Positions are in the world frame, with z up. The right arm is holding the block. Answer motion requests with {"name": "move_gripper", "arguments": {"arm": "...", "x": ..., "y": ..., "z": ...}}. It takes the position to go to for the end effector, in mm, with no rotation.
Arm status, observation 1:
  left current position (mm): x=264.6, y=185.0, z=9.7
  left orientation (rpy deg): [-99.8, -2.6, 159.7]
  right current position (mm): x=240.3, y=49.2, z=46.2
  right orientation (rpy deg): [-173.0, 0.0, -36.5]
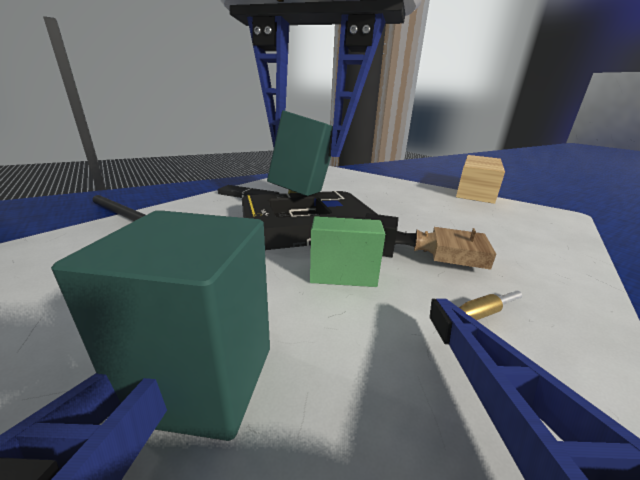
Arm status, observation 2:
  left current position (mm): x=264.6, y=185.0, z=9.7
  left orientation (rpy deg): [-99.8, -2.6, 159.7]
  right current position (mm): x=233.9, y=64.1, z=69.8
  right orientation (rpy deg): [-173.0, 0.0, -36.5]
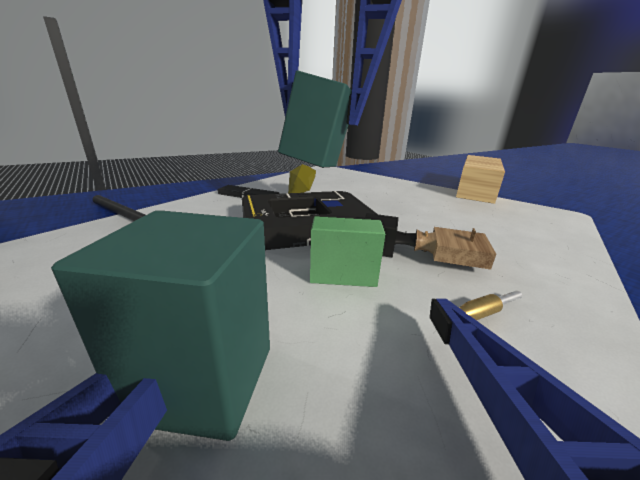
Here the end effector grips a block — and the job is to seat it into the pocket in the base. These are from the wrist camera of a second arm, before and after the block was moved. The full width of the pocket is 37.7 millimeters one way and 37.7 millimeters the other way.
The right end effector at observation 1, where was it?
x=240.3, y=49.2, z=46.2
